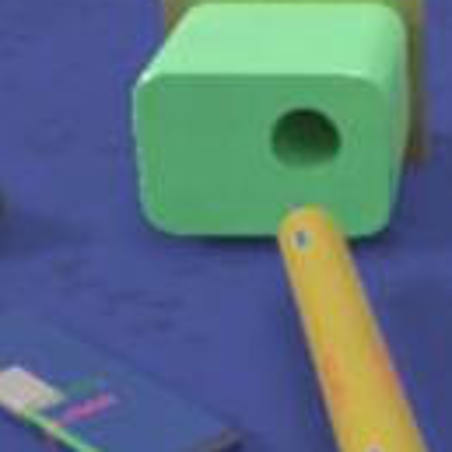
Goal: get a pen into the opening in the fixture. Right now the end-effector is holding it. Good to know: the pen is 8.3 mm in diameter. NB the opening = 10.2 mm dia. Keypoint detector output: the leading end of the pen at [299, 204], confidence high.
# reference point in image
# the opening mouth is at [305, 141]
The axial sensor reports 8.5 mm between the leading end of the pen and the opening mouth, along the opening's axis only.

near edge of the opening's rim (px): [316, 109]
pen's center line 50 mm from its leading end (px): [358, 379]
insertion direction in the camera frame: [0.05, -0.43, 0.90]
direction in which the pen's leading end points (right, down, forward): [-0.22, -0.42, 0.88]
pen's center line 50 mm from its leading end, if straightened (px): [238, 382]
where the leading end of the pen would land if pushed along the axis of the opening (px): [306, 181]
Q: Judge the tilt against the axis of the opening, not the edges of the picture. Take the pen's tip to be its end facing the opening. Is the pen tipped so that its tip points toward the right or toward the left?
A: Its tip points toward the left.
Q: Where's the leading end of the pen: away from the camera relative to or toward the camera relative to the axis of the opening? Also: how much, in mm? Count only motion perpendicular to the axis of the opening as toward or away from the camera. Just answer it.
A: away, 6 mm
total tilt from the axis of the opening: 15°
